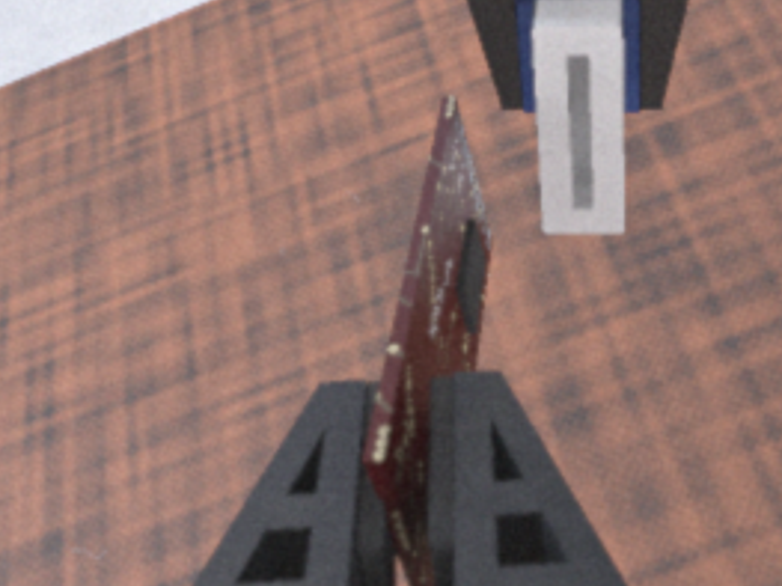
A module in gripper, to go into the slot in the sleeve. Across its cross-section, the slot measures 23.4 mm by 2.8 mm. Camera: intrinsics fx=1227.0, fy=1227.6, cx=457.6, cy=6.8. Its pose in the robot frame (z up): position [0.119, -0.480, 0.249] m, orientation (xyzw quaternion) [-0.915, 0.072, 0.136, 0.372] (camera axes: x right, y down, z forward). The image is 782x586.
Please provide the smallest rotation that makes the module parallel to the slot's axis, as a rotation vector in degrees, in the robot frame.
[0, 0, 0]
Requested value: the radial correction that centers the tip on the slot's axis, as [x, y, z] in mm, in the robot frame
[13.9, -1.0, -1.0]
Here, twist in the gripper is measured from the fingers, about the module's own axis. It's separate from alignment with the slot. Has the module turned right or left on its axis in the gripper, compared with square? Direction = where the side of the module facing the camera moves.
left
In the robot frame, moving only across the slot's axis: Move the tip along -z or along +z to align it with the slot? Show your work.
Move right ≈ 13.5 mm, along [0.93, -0.15, -0.32]
Move farther from the camera ≈ -3.7 mm, along [-0.35, -0.28, -0.89]
z: 13.5 × -0.32 + -3.7 × -0.89 = -1.0 mm
Final answer: -z
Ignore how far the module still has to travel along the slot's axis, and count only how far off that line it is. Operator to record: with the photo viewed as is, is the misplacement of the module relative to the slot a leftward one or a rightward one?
Leftward
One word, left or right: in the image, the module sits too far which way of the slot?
left
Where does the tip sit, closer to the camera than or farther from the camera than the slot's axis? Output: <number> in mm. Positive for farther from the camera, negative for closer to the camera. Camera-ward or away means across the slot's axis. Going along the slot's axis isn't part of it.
3.7
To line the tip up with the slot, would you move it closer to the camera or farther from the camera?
closer
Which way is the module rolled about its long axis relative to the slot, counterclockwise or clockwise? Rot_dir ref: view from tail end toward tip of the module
counterclockwise
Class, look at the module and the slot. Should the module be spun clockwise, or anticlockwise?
clockwise
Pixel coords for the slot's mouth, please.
(580, 135)
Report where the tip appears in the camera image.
(468, 169)
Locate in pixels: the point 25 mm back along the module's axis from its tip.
(445, 307)
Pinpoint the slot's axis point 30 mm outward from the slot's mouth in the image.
(574, 296)
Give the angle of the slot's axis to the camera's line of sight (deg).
34
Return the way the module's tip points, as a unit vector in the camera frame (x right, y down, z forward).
[0.11, -0.47, 0.87]
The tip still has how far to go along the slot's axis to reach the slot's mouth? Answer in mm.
4.9 mm
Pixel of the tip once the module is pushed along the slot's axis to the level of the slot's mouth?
(472, 147)
